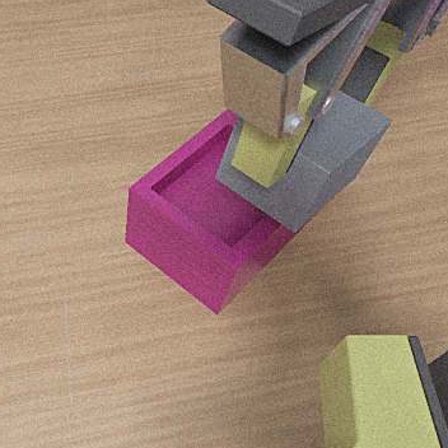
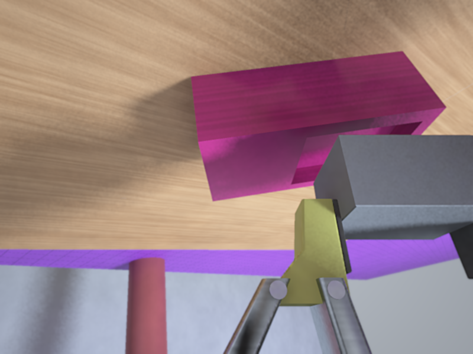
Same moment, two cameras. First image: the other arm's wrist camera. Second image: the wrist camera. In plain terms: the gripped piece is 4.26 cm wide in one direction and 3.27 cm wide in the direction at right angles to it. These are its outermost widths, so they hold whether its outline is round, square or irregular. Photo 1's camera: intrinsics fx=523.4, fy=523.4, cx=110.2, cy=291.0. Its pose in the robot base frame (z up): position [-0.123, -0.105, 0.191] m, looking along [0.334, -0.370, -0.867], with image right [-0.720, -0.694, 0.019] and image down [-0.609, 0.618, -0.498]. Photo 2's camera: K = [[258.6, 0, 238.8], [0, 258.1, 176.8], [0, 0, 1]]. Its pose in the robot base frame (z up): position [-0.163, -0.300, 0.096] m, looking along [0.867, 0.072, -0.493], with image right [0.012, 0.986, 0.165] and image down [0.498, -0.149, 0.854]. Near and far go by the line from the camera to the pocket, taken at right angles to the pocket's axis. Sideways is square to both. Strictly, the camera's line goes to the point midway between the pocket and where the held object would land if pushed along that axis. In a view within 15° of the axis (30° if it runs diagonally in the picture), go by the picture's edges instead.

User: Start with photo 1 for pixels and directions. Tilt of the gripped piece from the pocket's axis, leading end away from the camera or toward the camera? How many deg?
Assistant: Toward, 9.1 degrees
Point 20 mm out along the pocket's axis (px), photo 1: [242, 142]
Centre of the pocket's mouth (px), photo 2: [348, 156]
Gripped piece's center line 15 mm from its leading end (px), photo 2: [392, 198]
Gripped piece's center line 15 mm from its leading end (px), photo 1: [304, 143]
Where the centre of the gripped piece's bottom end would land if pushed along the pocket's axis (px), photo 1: [273, 207]
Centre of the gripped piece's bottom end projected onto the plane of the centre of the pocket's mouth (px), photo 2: [363, 129]

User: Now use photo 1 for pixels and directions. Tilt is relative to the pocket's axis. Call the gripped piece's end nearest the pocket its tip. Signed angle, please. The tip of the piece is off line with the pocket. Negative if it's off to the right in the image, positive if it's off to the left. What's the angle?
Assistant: 3.0°

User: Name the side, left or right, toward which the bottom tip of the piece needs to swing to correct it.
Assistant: right
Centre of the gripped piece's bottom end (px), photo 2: [380, 162]
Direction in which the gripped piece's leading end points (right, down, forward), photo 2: [0.00, -0.87, 0.49]
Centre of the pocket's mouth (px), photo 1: [229, 180]

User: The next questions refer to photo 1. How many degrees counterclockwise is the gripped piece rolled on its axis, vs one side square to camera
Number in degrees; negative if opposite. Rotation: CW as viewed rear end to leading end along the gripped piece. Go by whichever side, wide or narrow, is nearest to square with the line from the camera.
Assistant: -15.6
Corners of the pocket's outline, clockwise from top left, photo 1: [149, 188], [228, 123], [308, 174], [231, 247]
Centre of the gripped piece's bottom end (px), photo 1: [286, 178]
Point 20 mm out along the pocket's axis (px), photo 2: [365, 194]
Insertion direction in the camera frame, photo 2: [-0.17, -0.85, 0.49]

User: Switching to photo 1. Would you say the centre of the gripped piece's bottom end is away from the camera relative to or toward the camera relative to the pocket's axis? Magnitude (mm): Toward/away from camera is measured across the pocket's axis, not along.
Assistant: Toward, 6 mm

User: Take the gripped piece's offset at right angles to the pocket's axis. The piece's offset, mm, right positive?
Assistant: 19 mm

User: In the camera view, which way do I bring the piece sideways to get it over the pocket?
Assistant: To the left

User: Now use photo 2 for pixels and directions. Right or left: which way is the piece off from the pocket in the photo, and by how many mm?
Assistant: Right, 10 mm

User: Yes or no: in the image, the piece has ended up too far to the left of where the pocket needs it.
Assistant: No
